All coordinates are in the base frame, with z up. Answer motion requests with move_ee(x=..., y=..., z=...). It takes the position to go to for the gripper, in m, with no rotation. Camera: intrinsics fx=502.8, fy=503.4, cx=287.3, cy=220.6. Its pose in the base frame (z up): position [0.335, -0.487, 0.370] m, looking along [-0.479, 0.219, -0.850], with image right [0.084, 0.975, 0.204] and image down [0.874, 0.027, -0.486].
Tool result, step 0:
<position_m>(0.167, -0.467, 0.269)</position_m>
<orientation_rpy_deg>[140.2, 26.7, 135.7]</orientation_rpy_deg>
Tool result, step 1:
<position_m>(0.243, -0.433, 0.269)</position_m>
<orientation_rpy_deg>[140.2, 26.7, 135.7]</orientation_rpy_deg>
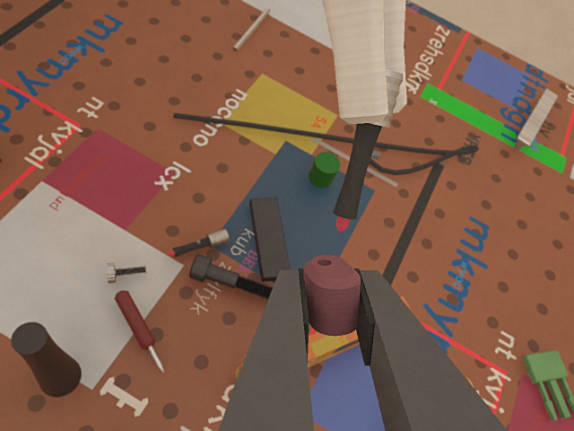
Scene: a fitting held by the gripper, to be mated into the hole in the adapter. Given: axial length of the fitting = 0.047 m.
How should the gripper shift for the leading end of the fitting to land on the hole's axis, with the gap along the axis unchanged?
move_ee(x=0.253, y=-0.441, z=0.276)
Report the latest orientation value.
[140.2, 26.7, 135.7]
